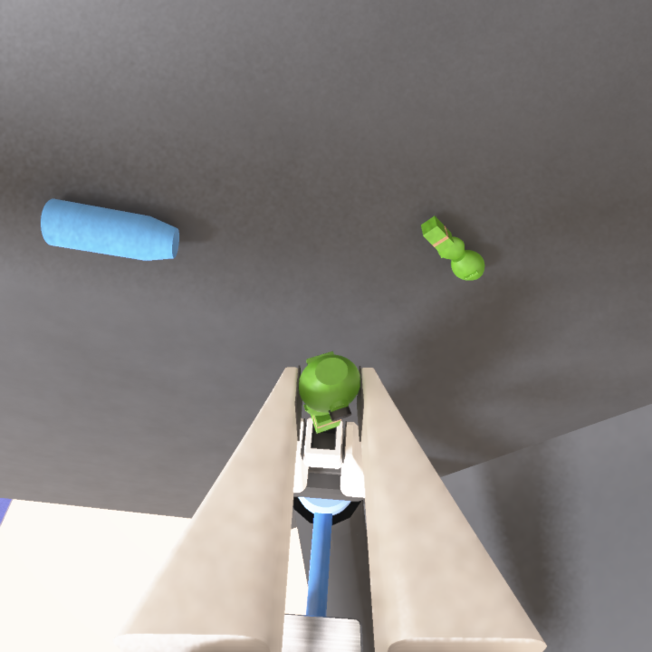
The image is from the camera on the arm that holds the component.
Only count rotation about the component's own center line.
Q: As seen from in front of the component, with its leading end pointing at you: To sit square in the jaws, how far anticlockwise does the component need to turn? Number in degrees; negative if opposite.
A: 19.7
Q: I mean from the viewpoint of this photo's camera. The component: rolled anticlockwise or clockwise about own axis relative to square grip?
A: Anticlockwise
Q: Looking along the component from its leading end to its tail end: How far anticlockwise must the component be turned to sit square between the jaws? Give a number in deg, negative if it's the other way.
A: 19.7
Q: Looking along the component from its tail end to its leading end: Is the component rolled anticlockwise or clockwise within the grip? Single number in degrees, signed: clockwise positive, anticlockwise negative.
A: -19.7
